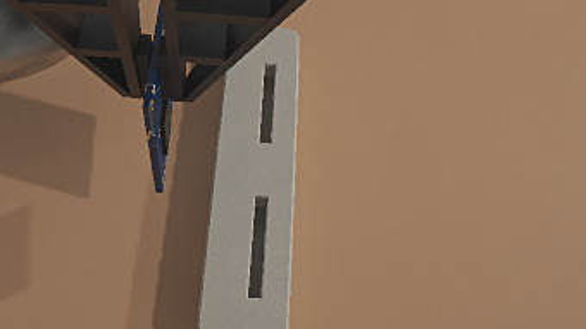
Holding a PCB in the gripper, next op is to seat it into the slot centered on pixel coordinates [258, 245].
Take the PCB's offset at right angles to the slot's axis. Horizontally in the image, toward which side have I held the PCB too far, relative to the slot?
The left.

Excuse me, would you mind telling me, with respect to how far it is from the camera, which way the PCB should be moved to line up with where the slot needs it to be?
Nearer the camera

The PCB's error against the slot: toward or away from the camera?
Away

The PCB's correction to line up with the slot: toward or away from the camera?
Toward

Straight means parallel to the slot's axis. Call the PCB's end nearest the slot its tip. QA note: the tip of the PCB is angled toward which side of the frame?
Left

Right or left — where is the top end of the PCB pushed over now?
It is pushed over to the right.

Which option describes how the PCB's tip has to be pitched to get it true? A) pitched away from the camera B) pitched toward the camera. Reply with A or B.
B

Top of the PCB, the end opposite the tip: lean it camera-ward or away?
Away

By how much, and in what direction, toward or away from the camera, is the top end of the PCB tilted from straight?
5.2° toward the camera
